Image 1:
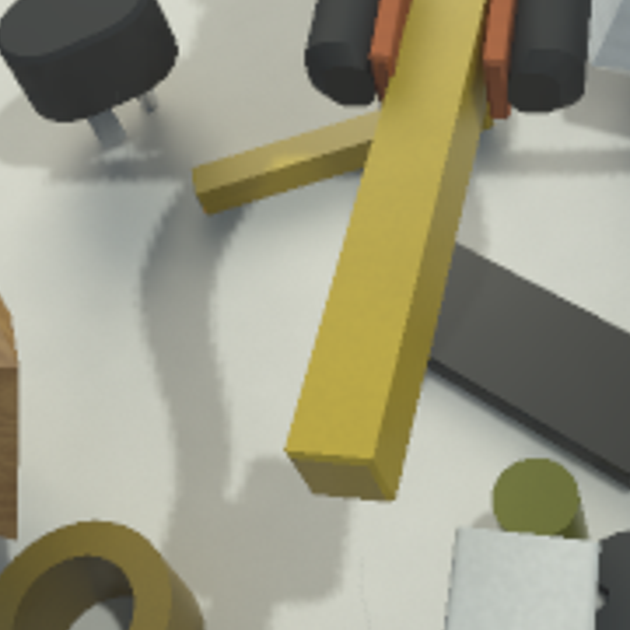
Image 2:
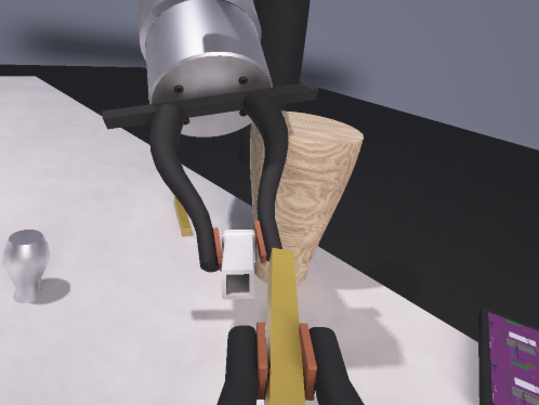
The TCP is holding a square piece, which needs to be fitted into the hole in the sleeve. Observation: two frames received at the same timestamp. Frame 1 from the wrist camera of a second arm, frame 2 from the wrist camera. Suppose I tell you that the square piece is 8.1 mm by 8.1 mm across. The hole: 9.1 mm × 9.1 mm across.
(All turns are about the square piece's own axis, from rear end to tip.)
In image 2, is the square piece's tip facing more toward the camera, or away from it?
away
